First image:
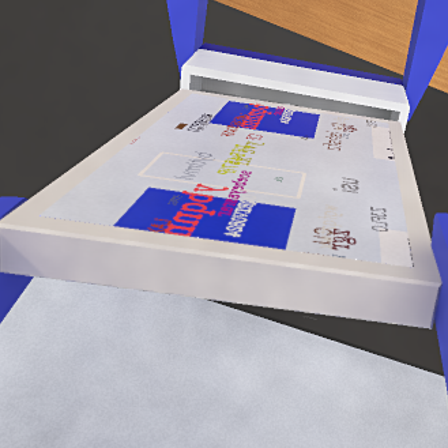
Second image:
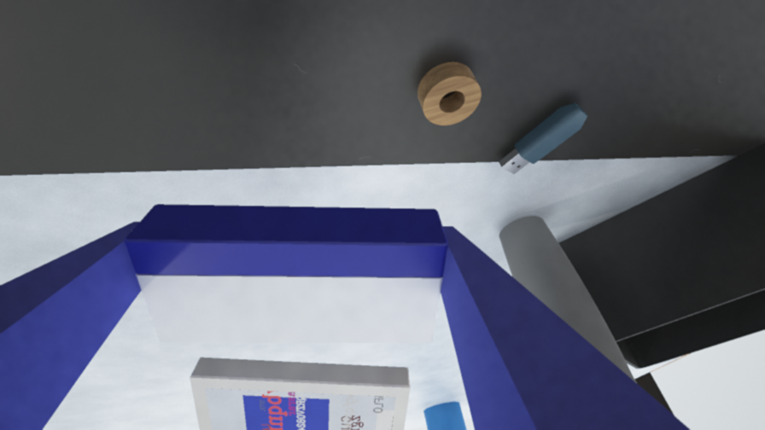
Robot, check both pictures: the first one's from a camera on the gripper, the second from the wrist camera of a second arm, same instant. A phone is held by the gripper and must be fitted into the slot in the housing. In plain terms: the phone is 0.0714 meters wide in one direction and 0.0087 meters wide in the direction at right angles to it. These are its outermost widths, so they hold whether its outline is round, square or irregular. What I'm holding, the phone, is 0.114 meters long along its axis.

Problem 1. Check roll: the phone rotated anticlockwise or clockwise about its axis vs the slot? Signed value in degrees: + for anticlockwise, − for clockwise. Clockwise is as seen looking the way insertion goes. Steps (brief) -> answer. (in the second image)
Across its tip, its midline runs from (196, 365) to (408, 376)
Matched to the slot, that would run from (195, 368) to (407, 373)
So it's rolled about 2° anticlockwise
Final answer: 2
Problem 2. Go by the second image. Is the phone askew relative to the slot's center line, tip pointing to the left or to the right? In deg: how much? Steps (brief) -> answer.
Tip at (303, 371)
20 mm back along its center line: (303, 411)
If it were straight, that would be at (306, 407)
The difference has a component of 2.9 px to the left
At about 2.88 px/mm, that's 2.9 / 2.88 = 1.0 mm
Its back end leans asin(1.0 / 20) = 3° that way, so its tip points to the right
Final answer: right, 3°
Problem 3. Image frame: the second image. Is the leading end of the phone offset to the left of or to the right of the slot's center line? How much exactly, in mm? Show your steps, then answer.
Tip at (303, 371), slot at (301, 319)
Gap along the axis ≈ 20.2 mm
Pushed straight in, it lands at (299, 328)
Its miss has a component of 3.0 px to the left
Scale that way ≈ 3.28 px/mm
Offset = 3.0 / 3.28 = 0.9 mm
Final answer: left, 0.9 mm
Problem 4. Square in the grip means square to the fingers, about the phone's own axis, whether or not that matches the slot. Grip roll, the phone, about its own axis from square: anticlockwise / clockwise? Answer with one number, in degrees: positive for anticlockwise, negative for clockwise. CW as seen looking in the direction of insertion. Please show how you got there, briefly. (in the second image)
Across its tip, its midline runs from (196, 365) to (408, 376)
Square in the fingers, that would run from (201, 357) to (408, 384)
So it's rolled about 6° clockwise
Final answer: -6
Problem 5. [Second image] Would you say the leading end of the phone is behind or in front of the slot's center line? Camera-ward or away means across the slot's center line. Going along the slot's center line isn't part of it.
in front
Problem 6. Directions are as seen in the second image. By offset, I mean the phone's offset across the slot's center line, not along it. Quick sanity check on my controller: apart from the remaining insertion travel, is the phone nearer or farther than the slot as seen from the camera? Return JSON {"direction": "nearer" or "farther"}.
{"direction": "nearer"}
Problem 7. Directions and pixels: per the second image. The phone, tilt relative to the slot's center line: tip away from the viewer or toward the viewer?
away
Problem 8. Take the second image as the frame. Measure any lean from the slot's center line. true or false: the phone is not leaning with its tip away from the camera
false
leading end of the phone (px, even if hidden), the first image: (291, 118)
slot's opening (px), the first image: (294, 109)
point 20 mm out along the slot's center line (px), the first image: (290, 128)
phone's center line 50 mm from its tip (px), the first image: (271, 163)
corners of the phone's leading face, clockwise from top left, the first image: (183, 90), (398, 123), (394, 145), (182, 113)
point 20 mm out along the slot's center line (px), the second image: (305, 361)
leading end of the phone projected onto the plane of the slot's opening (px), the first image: (295, 100)
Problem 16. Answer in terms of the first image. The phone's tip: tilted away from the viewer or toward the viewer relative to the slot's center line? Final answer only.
away
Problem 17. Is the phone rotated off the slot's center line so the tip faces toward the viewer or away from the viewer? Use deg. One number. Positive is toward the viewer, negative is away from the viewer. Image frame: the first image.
-5
